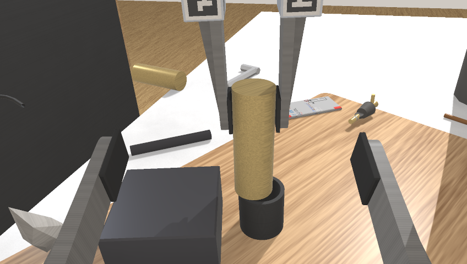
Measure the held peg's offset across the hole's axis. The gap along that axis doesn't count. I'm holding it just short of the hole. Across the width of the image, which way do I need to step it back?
To the right.

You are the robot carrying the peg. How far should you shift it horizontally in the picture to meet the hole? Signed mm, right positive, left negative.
+4.5 mm

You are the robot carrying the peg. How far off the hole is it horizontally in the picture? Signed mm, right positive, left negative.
-4.5 mm
